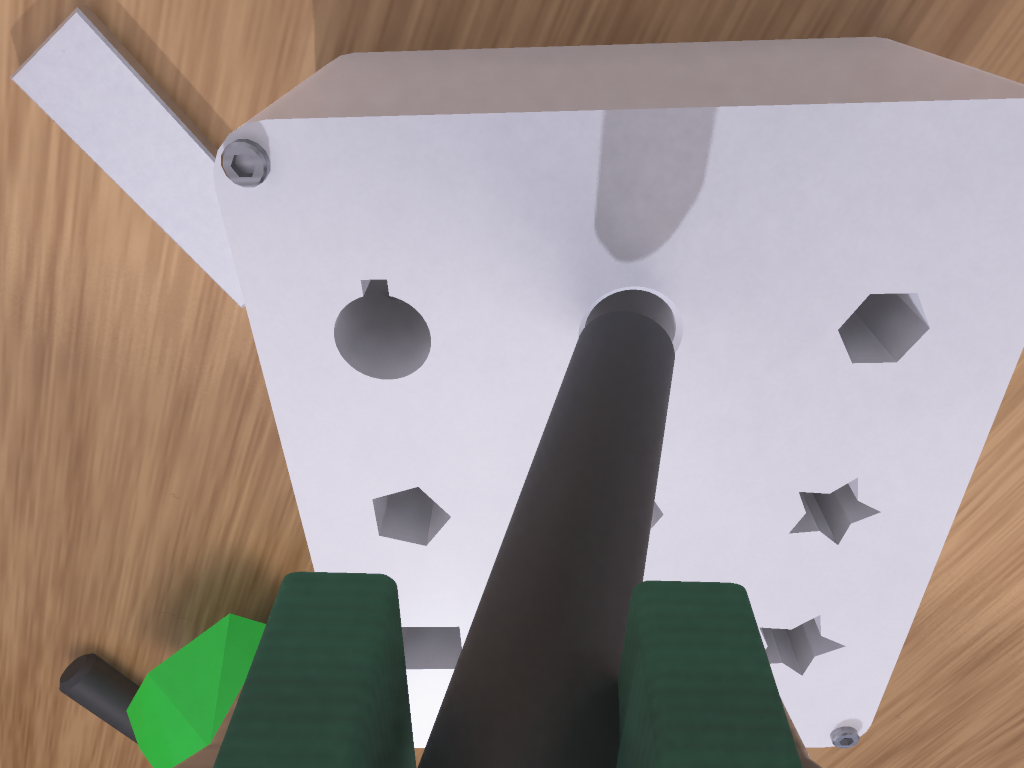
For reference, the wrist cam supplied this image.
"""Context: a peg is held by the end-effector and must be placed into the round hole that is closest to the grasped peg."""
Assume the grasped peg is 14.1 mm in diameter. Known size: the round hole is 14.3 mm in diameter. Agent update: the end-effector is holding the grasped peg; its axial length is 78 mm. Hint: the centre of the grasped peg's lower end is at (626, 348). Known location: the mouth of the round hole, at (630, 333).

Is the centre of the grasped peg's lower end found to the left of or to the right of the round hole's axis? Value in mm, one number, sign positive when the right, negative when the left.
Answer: -1.1
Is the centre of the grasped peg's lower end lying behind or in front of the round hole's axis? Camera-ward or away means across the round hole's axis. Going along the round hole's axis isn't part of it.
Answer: In front
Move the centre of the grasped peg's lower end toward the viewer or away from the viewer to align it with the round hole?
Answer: Away
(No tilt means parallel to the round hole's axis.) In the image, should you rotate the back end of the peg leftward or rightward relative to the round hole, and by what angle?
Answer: Rightward, 13°
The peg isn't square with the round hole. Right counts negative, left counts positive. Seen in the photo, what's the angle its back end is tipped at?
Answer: 13°
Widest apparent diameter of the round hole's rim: 93 px
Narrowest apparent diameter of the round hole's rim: 79 px
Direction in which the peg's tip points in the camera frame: [0.25, -0.53, 0.81]
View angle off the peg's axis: 30°
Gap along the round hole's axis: 7.8 mm
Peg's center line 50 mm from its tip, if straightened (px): (690, 634)
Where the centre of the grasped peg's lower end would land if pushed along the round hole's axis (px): (620, 323)
